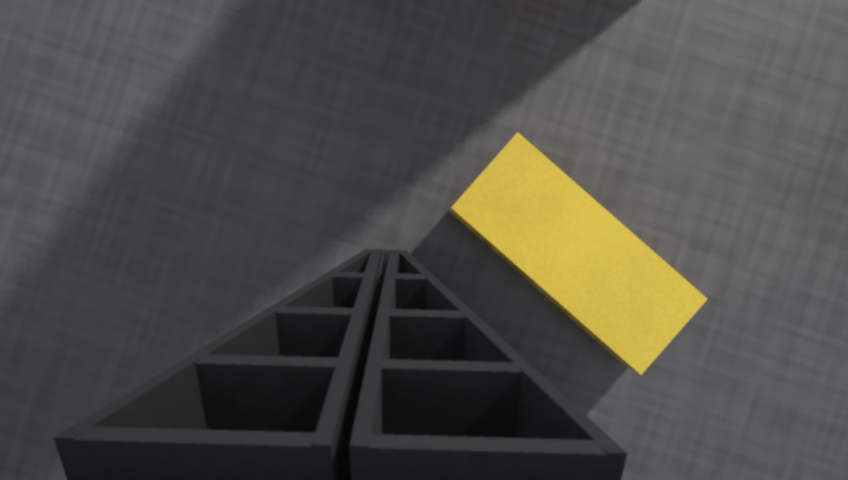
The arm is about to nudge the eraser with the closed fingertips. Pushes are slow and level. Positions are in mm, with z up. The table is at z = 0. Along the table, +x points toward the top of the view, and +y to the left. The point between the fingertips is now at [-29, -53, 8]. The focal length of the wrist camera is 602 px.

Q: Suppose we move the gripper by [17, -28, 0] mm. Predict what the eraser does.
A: It slides, and turns clockwise by about 30° (seen from above).

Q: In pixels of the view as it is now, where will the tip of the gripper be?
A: [516, 205]
